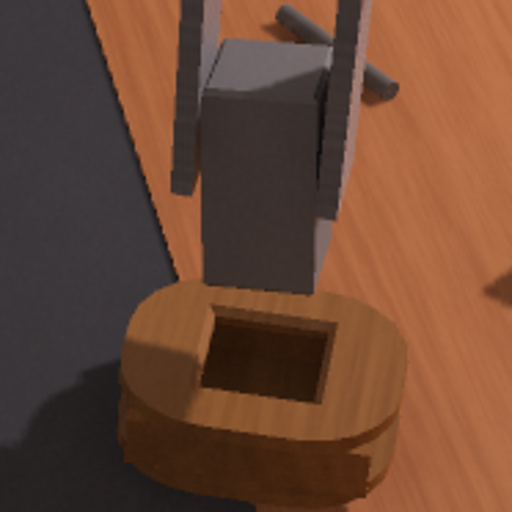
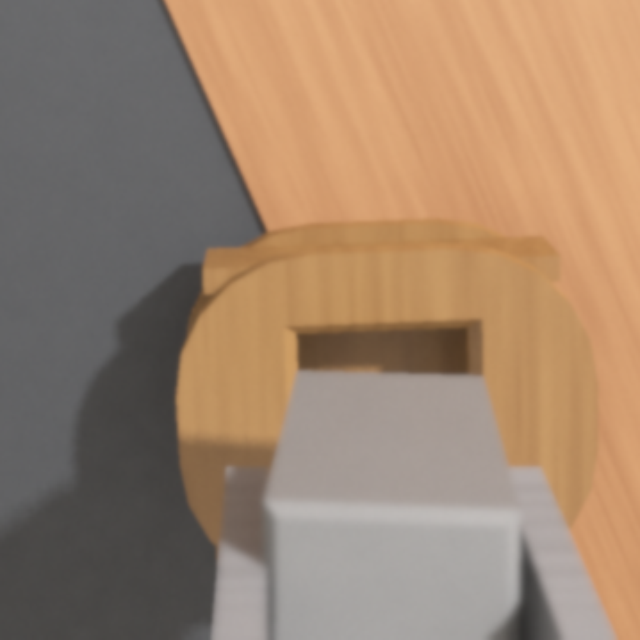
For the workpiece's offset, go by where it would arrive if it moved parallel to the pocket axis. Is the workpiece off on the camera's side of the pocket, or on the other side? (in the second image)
the camera's side
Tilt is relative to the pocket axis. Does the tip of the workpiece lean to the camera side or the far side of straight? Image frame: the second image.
It leans to the far side, by 5.2°.
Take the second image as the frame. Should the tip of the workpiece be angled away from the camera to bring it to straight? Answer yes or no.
no
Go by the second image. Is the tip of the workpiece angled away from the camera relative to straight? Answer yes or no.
yes
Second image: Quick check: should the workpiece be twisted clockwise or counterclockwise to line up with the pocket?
counterclockwise
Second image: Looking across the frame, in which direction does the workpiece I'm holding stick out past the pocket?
To the left.
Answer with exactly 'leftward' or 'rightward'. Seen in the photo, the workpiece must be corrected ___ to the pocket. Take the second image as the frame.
rightward
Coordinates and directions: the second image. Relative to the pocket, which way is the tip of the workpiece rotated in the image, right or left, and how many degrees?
Right, 3.9 degrees
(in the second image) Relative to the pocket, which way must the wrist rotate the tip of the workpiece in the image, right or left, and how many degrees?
Left, 3.9 degrees
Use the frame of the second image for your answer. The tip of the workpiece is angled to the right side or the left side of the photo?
It is angled to the right side.
